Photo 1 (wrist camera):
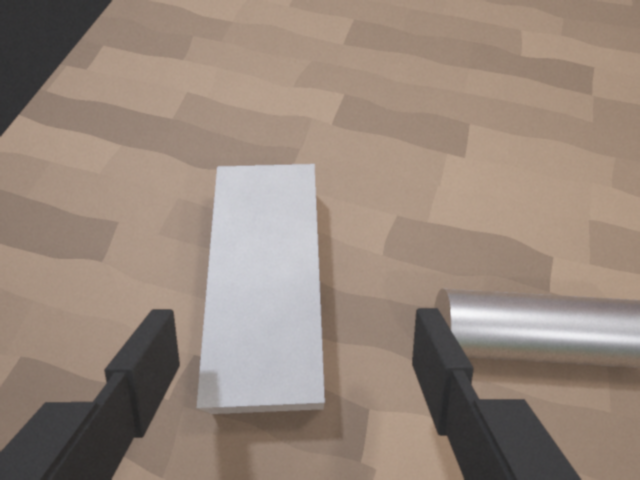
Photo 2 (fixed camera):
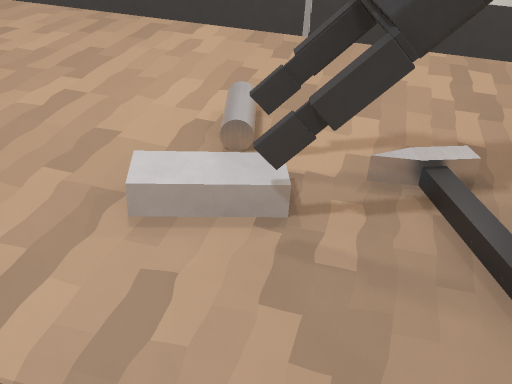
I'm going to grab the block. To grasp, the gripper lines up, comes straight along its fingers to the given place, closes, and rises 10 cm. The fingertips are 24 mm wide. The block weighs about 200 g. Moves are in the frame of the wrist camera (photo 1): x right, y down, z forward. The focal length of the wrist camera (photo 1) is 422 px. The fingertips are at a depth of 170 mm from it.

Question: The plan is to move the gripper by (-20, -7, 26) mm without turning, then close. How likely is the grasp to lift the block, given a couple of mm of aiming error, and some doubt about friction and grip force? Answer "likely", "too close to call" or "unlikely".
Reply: unlikely

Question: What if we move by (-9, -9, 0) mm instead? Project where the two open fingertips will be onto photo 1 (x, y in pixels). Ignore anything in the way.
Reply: (154, 315) and (390, 315)
